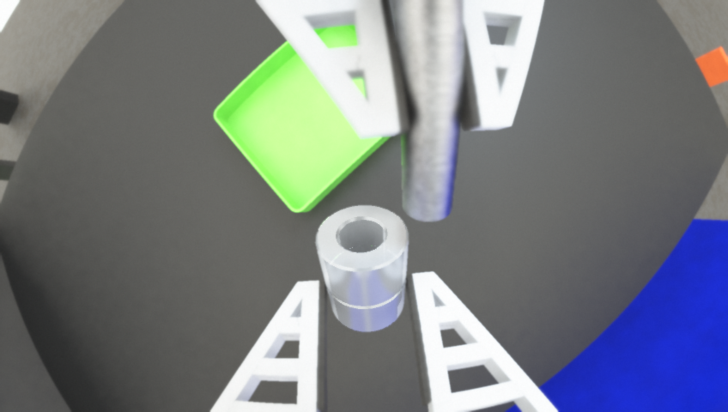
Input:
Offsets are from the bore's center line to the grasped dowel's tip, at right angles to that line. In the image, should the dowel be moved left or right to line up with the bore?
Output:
Left
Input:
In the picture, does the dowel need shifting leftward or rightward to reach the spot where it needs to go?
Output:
It needs shifting leftward.
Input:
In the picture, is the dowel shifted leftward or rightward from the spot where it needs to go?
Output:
It's shifted rightward.
